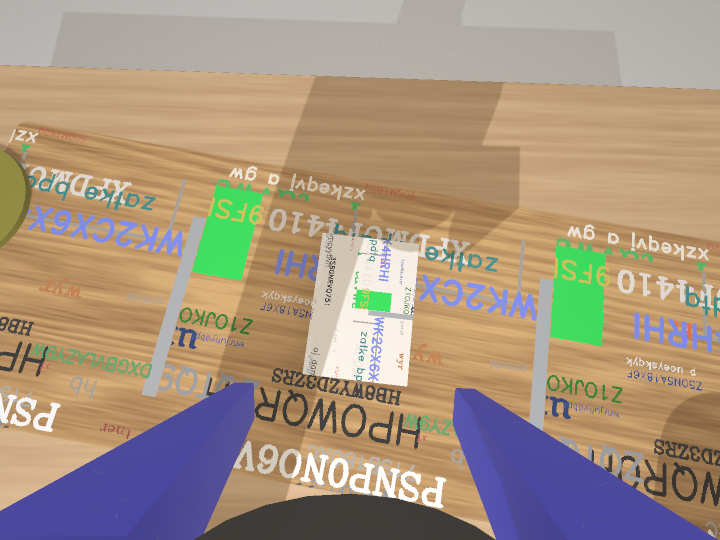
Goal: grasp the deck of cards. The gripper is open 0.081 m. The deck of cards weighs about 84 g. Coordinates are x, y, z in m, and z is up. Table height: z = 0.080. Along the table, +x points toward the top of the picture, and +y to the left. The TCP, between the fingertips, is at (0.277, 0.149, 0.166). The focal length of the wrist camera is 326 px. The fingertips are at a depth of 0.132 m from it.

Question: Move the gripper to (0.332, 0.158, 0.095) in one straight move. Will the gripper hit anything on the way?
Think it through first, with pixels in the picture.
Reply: Path of the gripper's tip: (354, 402) to (341, 289)
Height above the table: 0.086 m to 0.015 m
After 0.085 m, a finger hits the deck of cards at (413, 305).
Answer: Yes
